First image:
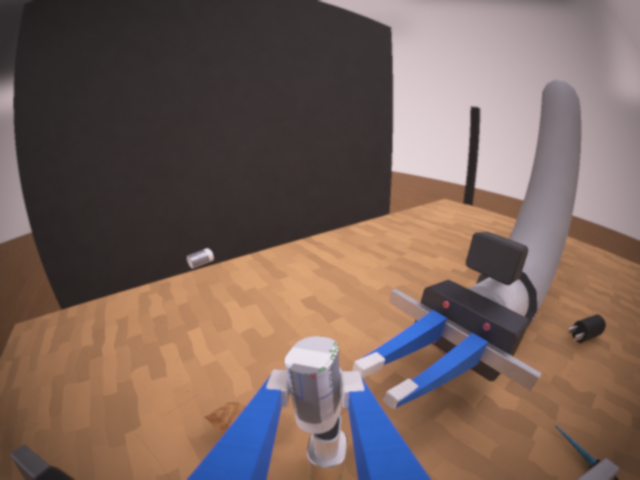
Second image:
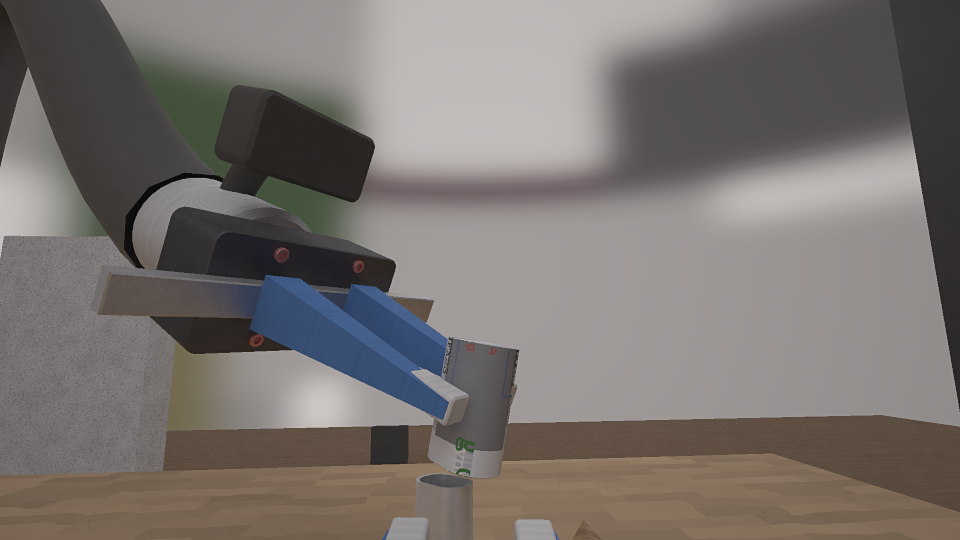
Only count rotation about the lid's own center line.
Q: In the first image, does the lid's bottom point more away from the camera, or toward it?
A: Away
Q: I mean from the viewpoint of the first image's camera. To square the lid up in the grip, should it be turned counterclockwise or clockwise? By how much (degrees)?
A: Counterclockwise, 20°
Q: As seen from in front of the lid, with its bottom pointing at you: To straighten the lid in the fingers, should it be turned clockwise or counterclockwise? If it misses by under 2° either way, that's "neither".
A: Clockwise
